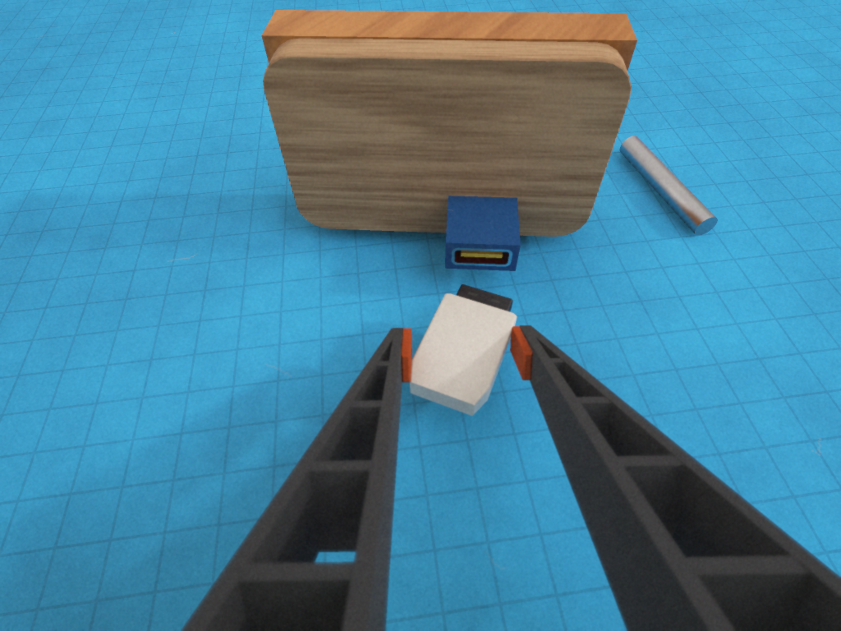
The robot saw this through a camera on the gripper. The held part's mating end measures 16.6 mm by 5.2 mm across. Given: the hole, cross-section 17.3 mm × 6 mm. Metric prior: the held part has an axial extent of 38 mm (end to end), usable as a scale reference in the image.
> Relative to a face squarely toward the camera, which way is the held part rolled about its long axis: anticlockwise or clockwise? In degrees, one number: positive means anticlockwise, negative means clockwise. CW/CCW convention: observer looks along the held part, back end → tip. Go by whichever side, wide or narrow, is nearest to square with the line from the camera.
10
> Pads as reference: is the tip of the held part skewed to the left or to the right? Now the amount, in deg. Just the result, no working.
23° right
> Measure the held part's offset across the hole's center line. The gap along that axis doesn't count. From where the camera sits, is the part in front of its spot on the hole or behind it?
behind
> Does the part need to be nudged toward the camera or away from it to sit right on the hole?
Toward it
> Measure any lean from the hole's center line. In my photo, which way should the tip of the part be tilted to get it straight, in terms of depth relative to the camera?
Toward the camera
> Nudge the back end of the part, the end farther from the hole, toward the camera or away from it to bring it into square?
Away from it
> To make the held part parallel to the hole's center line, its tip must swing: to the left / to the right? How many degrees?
19° left
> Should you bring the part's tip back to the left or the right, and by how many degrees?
The left, 19°
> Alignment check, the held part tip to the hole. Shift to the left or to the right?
Left
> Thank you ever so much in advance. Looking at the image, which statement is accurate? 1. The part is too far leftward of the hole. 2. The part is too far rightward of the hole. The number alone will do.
2
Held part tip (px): [486, 296]
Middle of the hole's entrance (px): [481, 257]
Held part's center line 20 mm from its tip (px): [464, 346]
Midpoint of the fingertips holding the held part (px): [461, 339]
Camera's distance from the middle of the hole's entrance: 16.2 cm
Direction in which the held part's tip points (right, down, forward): [0.39, -0.74, 0.55]
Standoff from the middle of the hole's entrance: 14.8 mm
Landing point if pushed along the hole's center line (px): [485, 260]
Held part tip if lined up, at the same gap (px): [481, 292]
